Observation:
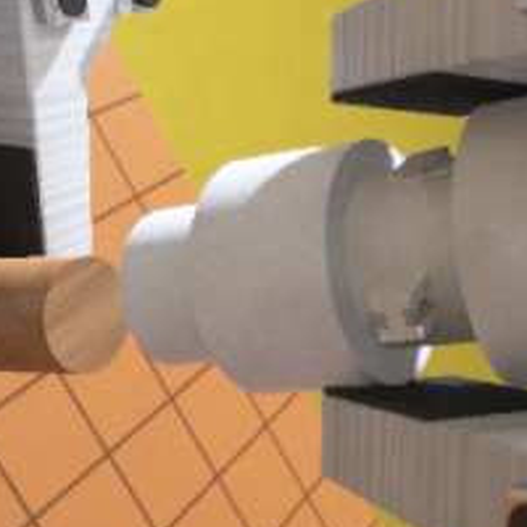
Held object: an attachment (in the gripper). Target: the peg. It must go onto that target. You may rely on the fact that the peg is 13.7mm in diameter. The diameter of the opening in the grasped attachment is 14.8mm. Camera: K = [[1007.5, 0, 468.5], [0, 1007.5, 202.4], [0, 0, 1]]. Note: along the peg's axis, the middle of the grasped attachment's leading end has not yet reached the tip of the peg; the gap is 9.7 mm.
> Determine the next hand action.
Tilt the attachment's tail end 6 degrees down in the image, pivoting on its leading end. Move the attachment 3.1 mm down in the image and 2.4 mm closer to the camera. Then guide it straight on.
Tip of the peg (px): [89, 314]
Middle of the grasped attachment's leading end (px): [171, 288]
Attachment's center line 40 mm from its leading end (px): [493, 246]
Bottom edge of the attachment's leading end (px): [175, 366]
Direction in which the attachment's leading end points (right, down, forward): [-0.92, 0.14, 0.37]
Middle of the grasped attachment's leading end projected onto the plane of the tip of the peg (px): [105, 288]
